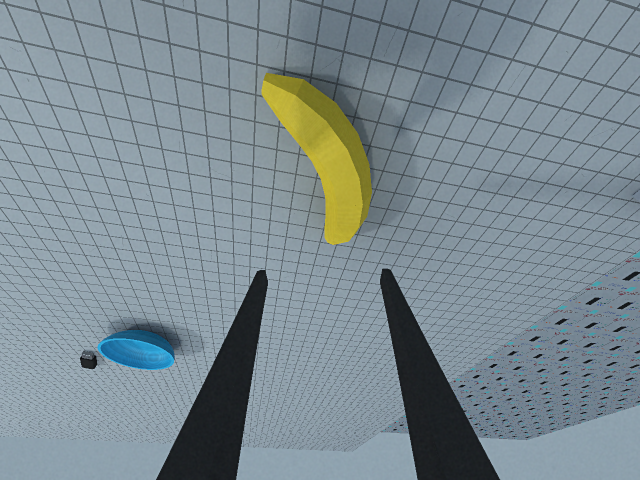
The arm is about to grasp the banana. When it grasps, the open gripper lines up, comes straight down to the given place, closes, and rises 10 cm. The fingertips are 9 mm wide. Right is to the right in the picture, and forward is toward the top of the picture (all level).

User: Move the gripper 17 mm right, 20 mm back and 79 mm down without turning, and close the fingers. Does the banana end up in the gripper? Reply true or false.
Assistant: true
